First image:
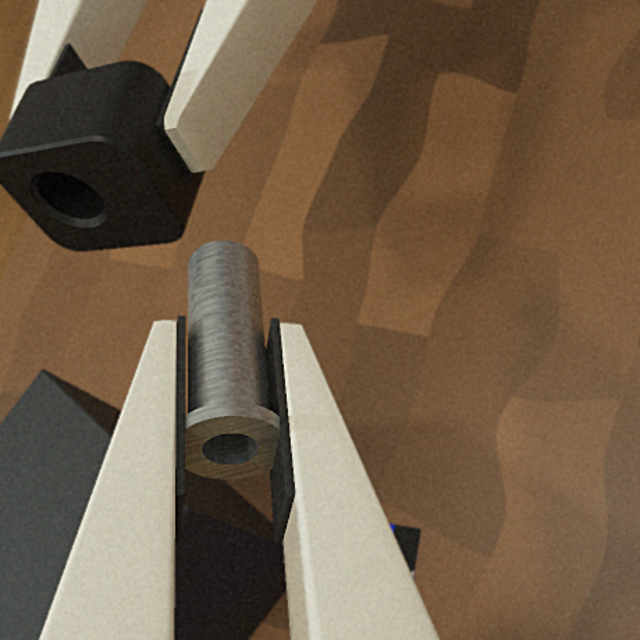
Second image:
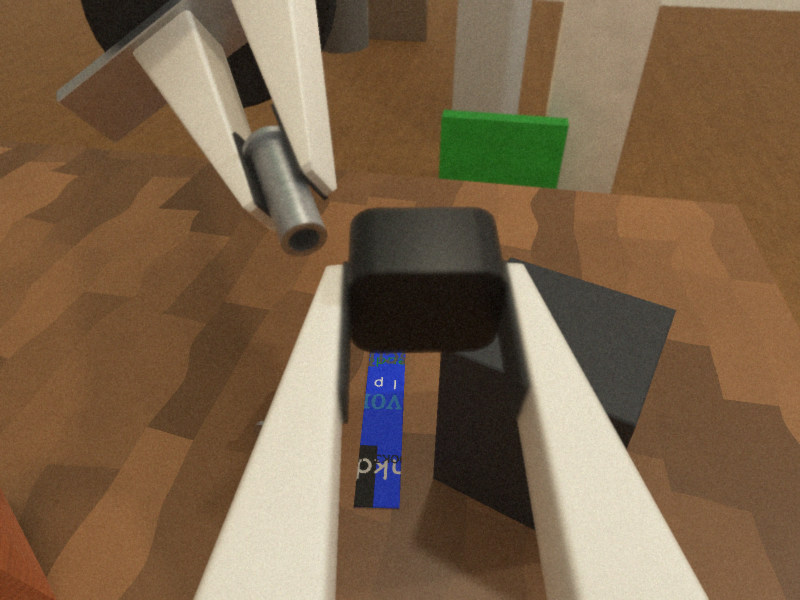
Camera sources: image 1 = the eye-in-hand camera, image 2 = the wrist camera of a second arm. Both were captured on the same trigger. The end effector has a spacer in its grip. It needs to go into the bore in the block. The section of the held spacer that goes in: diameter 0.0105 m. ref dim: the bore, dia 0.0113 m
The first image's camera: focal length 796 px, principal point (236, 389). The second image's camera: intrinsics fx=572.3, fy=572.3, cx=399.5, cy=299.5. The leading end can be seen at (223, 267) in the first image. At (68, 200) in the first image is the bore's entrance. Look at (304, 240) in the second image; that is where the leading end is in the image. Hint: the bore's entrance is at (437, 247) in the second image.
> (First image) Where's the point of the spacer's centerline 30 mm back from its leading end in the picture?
(230, 436)
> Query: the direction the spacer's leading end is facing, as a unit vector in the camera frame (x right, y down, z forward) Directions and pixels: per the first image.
[-0.04, -0.79, 0.61]
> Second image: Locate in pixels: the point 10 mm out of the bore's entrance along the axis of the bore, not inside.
(434, 213)
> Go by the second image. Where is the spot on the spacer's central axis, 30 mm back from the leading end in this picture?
(272, 154)
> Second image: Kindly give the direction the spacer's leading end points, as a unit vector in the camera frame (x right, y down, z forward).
[0.35, 0.76, -0.54]
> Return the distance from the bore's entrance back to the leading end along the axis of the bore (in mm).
10 mm
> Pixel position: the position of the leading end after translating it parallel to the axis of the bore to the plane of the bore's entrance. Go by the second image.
(300, 274)
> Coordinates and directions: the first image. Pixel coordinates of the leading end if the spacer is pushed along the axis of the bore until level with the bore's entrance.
(239, 214)
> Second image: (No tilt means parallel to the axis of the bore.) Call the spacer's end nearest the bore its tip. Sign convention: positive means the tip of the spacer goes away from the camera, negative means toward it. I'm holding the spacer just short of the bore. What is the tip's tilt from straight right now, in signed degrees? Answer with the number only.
2
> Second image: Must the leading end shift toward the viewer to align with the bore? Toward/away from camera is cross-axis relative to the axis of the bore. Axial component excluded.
Yes
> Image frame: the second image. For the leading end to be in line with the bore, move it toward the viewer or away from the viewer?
Toward
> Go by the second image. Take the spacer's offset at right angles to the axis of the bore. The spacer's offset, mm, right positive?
-28 mm
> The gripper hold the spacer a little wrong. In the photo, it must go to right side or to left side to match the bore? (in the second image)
Right side
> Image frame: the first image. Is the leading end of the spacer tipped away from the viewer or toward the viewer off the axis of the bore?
Away
